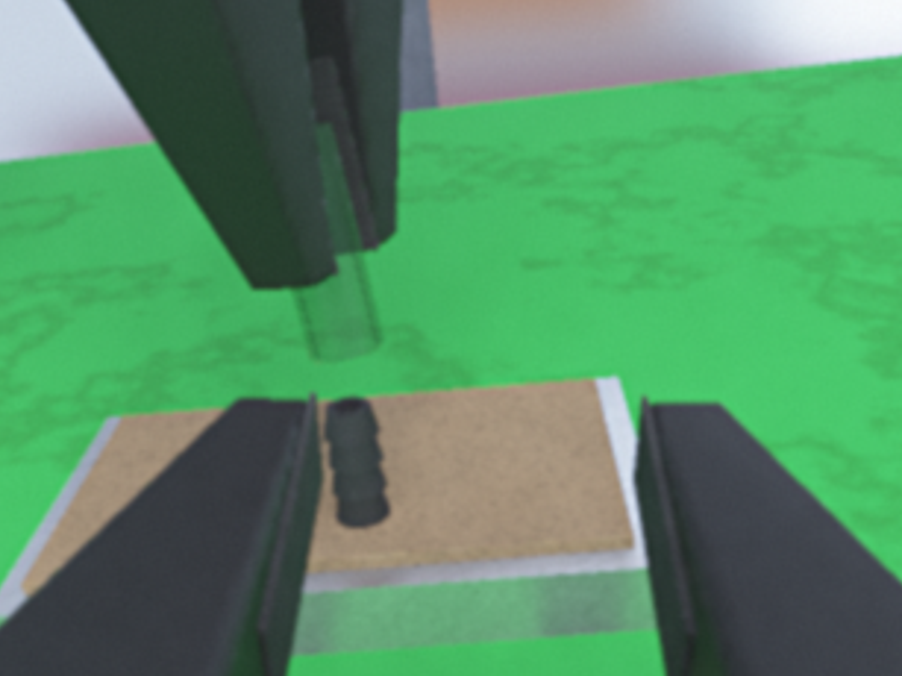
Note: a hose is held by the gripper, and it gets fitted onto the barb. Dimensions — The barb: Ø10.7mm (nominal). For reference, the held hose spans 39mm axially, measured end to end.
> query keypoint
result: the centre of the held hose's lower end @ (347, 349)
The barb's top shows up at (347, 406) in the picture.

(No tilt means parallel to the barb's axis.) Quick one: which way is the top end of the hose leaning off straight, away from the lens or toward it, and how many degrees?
Away from the lens, 7°
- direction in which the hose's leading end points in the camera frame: [0.21, 0.93, 0.31]
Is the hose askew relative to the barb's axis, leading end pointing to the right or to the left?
right
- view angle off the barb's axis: 64 degrees
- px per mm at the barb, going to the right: 5.5
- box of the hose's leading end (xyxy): [310, 335, 384, 363]
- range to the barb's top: 20.4 cm
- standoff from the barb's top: 10.8 mm
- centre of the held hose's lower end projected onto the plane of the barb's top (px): (355, 403)
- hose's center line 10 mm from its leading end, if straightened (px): (340, 297)
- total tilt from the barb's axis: 9 degrees
